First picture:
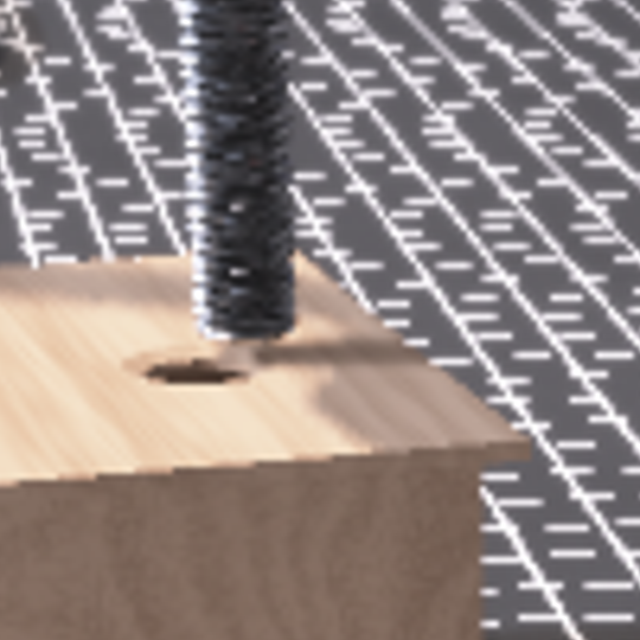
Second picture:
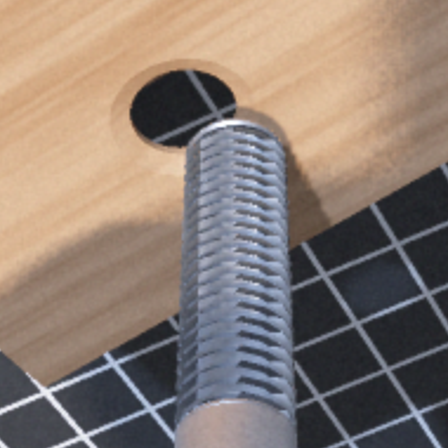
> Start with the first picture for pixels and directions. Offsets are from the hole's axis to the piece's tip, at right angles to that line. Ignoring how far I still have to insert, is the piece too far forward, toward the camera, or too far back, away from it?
It's too far back.
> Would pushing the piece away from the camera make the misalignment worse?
Yes
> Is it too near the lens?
No
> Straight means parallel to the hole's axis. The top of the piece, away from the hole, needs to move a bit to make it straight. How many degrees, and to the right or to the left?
2° to the right
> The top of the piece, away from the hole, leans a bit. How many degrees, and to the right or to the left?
2° to the left
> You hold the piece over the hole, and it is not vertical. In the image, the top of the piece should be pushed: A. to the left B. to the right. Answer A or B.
B
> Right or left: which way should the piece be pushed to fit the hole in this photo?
It should be pushed to the left.
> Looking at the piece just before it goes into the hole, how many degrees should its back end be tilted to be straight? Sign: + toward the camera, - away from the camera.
-5°
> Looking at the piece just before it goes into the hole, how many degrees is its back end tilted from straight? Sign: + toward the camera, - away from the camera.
+5°
